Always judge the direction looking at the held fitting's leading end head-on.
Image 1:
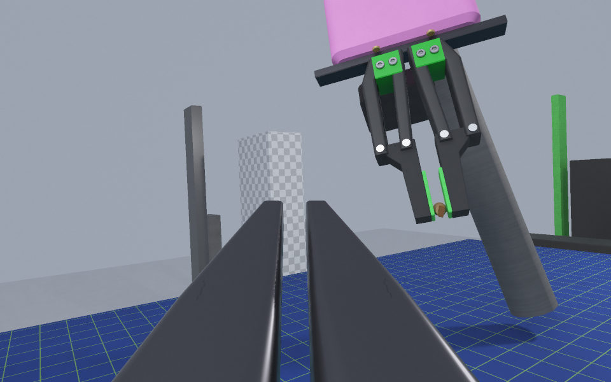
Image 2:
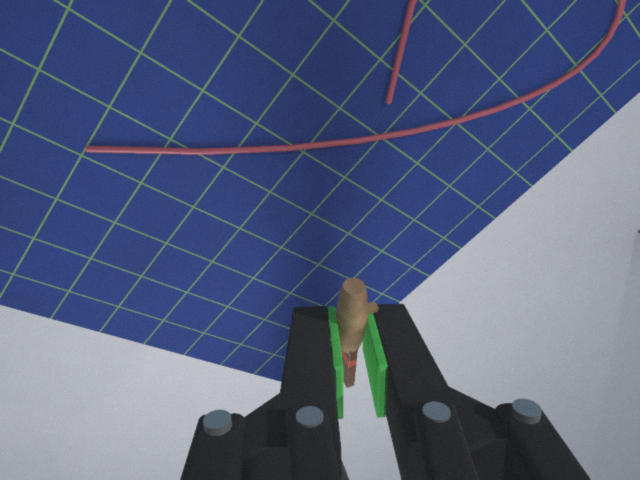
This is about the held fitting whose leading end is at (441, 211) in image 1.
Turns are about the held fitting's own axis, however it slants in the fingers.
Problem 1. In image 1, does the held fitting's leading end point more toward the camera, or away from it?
toward

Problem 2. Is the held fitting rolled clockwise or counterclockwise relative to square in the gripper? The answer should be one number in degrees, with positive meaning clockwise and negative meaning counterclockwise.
19

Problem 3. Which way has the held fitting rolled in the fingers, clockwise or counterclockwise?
clockwise
